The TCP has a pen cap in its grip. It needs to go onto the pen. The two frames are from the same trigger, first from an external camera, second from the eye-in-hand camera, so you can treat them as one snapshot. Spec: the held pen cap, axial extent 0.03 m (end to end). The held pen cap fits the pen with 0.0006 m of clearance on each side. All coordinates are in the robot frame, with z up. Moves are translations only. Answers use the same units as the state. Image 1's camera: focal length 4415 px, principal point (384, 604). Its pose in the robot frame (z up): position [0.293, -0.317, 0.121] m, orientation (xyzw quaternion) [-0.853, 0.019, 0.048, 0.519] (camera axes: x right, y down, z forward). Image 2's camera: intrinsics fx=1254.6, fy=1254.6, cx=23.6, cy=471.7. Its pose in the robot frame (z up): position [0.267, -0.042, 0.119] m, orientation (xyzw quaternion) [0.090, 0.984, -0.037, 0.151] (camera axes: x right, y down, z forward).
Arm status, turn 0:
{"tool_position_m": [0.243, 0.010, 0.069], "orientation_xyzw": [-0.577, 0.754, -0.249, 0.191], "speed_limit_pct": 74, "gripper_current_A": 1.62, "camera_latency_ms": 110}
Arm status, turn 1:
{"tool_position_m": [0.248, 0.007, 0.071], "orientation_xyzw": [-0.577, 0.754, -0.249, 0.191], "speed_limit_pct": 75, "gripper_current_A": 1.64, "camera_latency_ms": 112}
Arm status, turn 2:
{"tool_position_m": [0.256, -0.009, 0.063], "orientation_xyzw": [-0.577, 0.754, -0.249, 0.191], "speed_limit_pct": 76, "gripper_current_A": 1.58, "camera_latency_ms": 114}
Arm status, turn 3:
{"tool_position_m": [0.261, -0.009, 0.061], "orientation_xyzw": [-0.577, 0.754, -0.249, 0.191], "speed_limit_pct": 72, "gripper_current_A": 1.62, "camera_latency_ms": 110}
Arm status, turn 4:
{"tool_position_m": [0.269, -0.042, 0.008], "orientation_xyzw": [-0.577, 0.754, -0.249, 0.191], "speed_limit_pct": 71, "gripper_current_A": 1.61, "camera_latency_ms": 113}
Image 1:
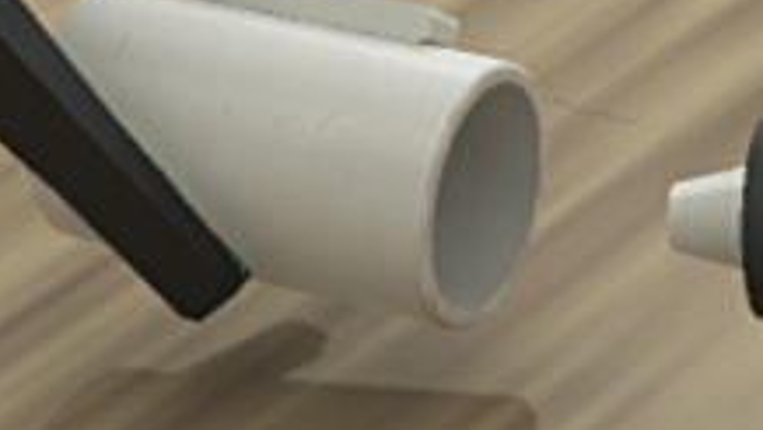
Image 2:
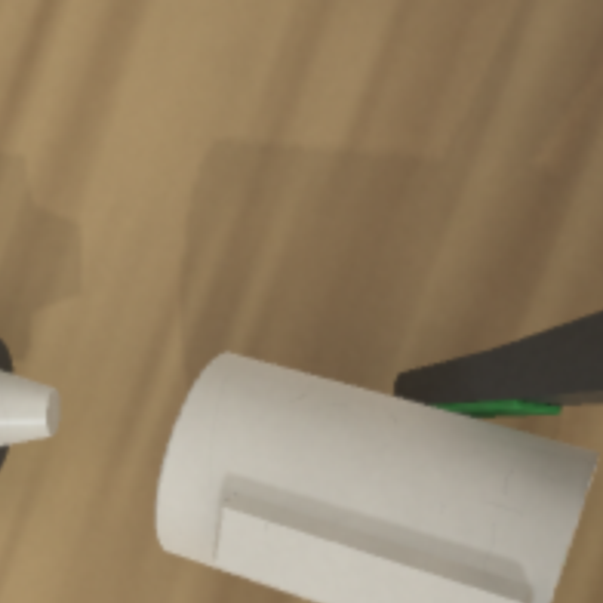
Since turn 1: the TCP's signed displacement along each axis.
[0.021, -0.049, -0.063]

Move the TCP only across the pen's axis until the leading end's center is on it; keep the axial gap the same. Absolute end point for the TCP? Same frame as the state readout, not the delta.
[0.268, -0.045, 0.008]

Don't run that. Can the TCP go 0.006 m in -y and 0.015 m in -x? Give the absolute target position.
[0.254, -0.048, 0.008]
